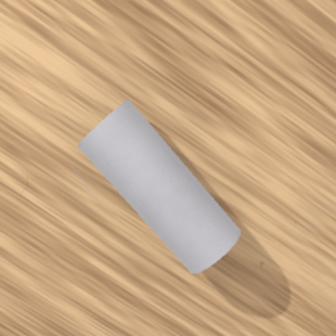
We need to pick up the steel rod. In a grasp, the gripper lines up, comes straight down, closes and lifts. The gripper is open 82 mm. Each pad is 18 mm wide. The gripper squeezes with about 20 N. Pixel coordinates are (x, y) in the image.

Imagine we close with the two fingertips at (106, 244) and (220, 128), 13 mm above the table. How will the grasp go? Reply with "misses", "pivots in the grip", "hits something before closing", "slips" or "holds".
holds
